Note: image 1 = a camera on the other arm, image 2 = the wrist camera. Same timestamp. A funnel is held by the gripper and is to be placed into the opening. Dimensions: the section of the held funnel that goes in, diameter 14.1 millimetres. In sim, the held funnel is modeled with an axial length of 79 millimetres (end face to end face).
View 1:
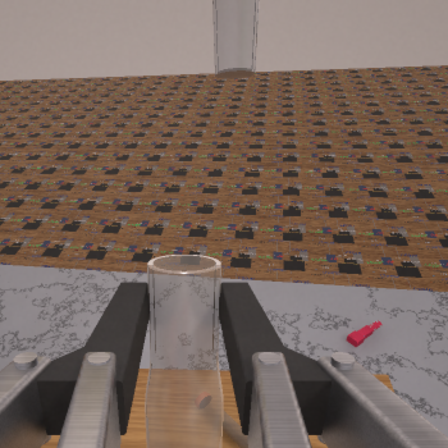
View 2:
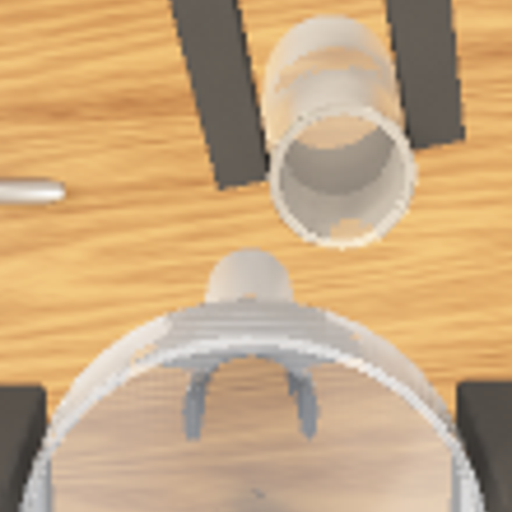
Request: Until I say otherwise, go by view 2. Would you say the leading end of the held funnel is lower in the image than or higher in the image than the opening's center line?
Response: Lower
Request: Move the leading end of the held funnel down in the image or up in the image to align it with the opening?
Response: Up
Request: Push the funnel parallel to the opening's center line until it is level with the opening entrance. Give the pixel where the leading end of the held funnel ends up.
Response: [258, 194]
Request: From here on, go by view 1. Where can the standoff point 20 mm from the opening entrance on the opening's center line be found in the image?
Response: [184, 200]
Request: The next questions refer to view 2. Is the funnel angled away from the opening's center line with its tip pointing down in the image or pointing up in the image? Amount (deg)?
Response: 1° down
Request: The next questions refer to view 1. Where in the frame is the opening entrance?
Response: [184, 262]
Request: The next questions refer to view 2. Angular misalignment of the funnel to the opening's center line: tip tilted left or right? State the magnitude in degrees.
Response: 2° left
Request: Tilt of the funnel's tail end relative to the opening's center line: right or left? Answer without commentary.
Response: Right
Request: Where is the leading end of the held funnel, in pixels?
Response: [249, 289]
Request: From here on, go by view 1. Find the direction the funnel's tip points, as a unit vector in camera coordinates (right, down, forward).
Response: [0.03, 0.93, 0.37]
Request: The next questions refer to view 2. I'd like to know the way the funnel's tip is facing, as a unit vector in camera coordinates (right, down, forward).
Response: [0.03, -0.40, 0.92]
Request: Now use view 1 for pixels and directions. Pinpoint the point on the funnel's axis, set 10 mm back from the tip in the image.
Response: [235, 32]
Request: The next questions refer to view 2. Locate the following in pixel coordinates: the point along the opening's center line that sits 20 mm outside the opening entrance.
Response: [346, 207]
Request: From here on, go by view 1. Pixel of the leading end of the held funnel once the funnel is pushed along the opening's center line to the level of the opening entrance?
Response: [227, 262]
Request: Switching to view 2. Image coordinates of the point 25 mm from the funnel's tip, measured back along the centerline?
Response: [249, 349]
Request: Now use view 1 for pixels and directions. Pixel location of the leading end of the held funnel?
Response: [234, 74]
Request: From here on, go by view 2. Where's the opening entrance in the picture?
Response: [342, 178]
